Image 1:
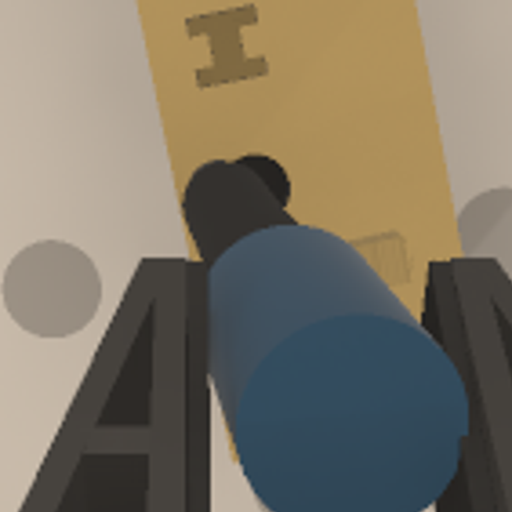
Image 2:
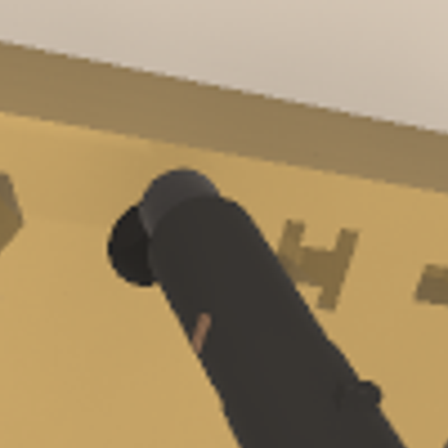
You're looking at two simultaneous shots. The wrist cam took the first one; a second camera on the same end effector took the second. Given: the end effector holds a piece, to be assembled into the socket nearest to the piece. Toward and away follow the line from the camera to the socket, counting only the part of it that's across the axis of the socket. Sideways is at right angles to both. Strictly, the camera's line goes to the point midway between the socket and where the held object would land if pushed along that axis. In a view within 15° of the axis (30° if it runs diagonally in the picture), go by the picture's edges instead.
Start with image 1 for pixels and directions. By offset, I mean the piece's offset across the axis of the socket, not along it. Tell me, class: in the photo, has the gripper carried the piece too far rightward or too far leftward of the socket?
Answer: It has carried it too far leftward.
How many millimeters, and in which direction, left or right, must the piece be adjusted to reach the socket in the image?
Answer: 5 mm, right
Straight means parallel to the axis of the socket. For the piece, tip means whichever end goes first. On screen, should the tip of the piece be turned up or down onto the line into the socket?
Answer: down
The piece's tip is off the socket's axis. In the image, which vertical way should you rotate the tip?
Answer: Down
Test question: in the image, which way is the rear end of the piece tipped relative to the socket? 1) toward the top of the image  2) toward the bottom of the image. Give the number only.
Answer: 2
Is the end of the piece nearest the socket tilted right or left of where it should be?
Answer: left
